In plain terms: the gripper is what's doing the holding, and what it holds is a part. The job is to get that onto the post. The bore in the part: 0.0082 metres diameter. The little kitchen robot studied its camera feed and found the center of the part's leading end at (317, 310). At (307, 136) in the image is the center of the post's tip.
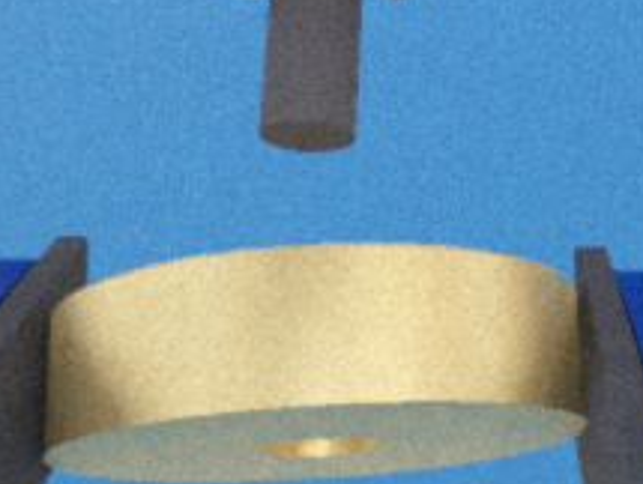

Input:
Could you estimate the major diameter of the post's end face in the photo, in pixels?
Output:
98 px
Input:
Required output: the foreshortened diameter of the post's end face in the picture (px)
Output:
32 px
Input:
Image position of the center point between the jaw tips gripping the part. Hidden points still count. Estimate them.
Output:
(331, 324)
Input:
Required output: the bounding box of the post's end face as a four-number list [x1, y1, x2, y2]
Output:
[258, 120, 355, 152]
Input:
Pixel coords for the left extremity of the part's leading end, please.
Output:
(53, 322)
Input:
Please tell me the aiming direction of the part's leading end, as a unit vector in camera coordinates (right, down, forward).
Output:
[-0.07, -0.90, 0.44]
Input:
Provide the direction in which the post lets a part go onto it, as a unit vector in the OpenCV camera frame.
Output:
[0.02, -0.90, 0.44]
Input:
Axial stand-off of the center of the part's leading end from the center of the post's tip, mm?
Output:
14.8 mm
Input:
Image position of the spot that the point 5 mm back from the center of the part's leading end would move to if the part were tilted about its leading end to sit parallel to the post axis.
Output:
(313, 383)
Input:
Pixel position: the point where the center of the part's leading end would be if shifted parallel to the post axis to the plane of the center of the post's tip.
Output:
(329, 112)
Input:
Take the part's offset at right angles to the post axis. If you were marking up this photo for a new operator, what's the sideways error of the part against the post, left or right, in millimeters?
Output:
Right, 1.6 mm
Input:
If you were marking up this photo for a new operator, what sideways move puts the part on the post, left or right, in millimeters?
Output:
Left, 1.6 mm
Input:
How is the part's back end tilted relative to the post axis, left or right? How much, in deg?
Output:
right, 5°
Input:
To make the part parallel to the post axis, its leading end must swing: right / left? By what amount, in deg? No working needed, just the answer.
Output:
right, 5°
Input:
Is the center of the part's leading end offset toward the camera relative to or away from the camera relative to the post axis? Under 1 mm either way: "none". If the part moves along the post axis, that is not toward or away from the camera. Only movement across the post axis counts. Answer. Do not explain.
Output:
toward
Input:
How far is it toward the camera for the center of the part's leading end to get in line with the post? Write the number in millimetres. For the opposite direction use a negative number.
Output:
-5.8
